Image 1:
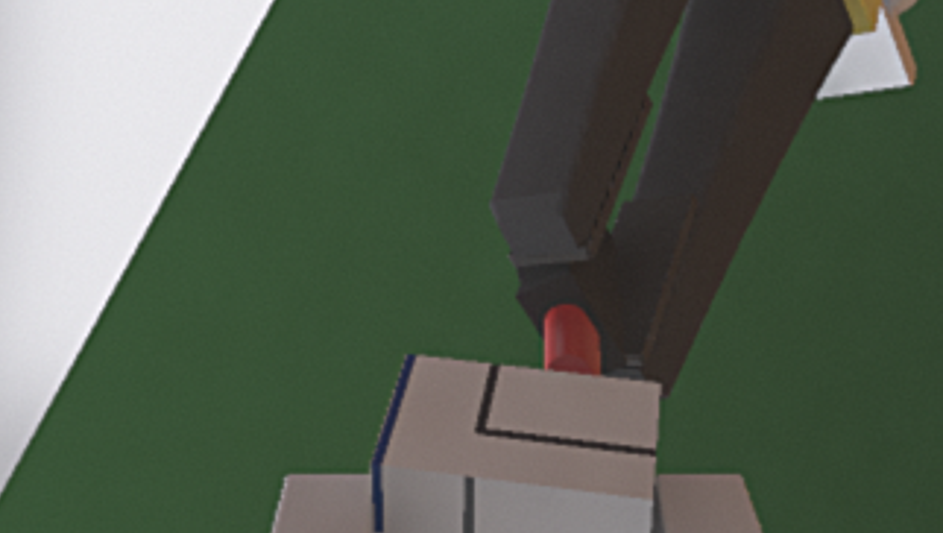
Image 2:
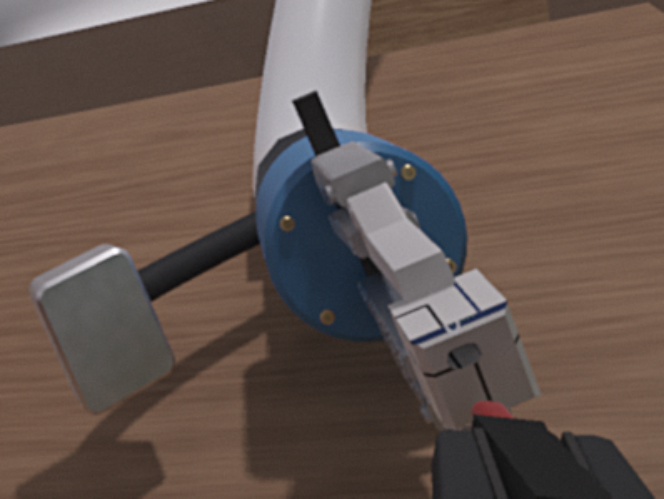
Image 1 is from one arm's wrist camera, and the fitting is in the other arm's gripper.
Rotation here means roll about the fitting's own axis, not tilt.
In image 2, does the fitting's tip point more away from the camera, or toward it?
away
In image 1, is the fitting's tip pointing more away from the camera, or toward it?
toward
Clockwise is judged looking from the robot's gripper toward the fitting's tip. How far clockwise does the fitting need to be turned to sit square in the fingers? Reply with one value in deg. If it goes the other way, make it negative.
-6
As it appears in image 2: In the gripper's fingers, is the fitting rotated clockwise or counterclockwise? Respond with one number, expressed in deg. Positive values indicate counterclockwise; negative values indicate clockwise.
-6
